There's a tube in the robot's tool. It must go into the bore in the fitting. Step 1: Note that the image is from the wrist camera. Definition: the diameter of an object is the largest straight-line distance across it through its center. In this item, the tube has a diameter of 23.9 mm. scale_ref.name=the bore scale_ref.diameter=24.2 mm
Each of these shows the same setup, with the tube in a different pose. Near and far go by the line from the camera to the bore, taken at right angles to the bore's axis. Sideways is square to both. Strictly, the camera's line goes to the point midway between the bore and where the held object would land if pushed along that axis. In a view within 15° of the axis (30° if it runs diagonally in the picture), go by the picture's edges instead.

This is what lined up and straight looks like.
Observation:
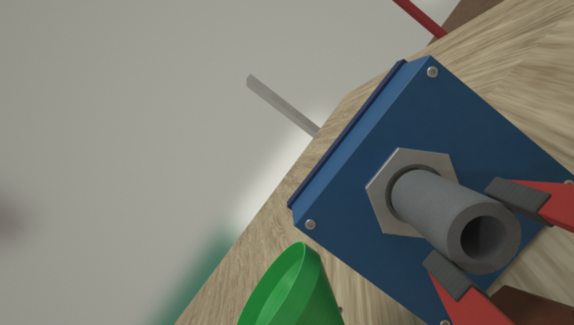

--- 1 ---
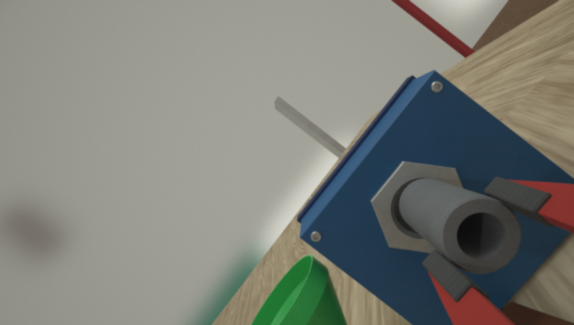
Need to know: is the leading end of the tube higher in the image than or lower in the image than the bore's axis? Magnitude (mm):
2.0 mm higher
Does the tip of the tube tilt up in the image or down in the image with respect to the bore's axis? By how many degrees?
1.6° down
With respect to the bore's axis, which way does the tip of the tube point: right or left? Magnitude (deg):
0.6° right
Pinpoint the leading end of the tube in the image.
(426, 204)
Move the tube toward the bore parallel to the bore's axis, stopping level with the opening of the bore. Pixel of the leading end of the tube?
(425, 204)
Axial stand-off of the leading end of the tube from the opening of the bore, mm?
1.0 mm

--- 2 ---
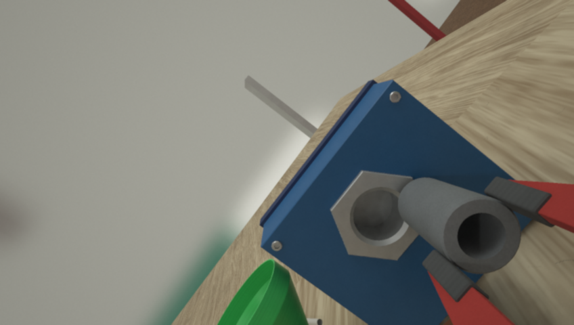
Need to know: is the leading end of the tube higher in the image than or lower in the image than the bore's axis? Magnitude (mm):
7.0 mm higher
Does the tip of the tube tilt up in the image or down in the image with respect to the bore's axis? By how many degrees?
4.6° down
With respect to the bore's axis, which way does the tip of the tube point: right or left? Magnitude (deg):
4.2° right
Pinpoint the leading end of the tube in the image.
(424, 204)
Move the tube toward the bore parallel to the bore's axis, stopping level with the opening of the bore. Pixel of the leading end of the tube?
(421, 201)
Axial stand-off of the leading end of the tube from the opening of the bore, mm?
3.8 mm

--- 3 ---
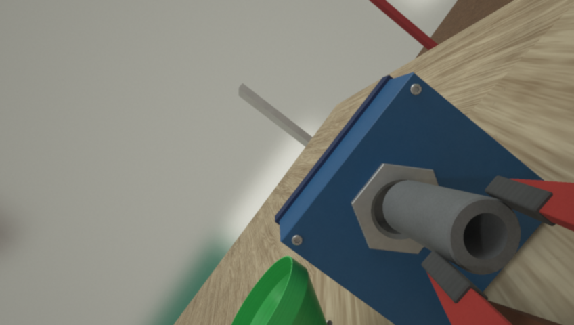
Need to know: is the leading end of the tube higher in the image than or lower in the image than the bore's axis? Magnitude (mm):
2.3 mm higher
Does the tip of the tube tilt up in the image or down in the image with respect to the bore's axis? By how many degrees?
4.5° down
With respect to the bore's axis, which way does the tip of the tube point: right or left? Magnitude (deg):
3.9° left
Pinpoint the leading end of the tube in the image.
(408, 206)
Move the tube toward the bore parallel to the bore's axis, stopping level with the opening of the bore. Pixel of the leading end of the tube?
(405, 204)
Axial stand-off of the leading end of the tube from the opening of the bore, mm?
3.5 mm

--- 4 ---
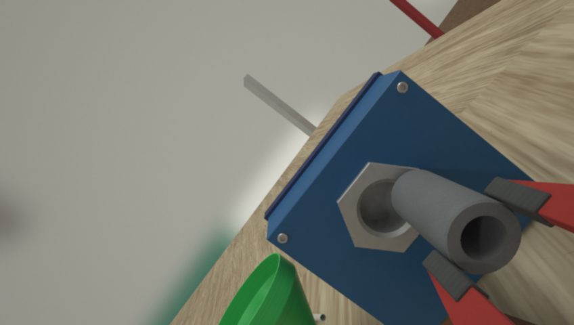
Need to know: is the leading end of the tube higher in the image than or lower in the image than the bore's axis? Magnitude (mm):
6.7 mm higher
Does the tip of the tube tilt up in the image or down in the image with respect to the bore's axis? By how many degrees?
0.0°
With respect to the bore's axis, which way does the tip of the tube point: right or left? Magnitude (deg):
0.0°
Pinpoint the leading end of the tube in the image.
(417, 195)
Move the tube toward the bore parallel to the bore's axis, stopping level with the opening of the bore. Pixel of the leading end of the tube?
(415, 194)
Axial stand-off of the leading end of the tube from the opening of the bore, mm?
2.6 mm

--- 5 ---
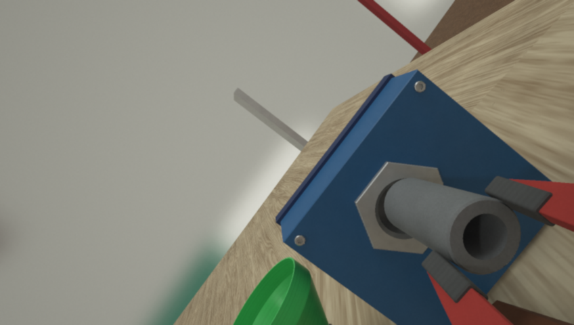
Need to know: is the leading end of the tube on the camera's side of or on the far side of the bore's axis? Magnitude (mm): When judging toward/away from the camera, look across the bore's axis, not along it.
0.1 mm to the far side
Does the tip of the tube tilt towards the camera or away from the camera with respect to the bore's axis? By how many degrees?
0.7° towards
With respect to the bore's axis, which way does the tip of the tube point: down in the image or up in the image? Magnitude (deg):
3.2° down
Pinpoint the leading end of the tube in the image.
(410, 204)
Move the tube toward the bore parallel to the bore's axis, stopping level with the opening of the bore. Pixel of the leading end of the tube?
(409, 203)
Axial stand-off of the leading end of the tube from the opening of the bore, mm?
0.8 mm

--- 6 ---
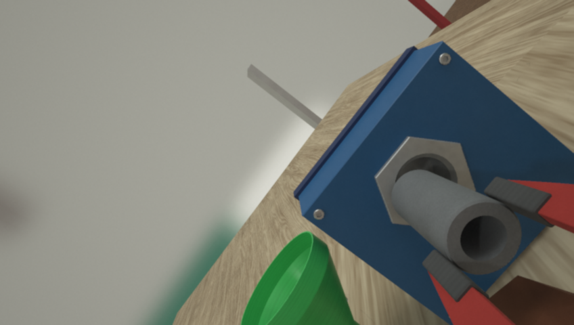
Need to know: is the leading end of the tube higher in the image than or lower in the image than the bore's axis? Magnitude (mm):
5.1 mm lower
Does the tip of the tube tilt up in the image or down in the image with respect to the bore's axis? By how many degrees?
1.4° down
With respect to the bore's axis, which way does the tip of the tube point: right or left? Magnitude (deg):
0.1° left
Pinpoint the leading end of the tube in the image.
(417, 195)
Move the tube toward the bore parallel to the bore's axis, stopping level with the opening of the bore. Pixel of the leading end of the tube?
(417, 195)
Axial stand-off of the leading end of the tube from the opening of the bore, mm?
0.7 mm

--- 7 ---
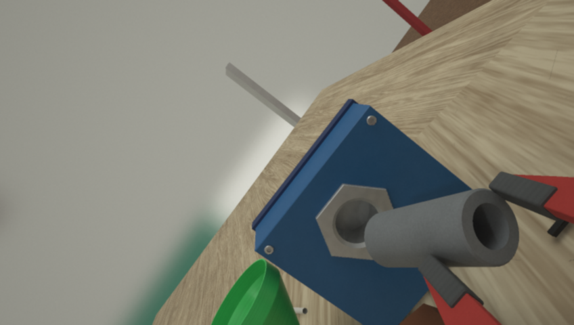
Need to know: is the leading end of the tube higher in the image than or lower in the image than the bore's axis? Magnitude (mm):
5.3 mm higher
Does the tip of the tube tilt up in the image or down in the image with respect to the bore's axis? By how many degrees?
25.2° down
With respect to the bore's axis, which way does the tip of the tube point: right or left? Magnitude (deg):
16.0° left
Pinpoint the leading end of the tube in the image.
(388, 239)
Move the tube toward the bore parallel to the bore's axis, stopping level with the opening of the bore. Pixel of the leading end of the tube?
(366, 213)
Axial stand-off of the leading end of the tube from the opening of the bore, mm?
34.4 mm
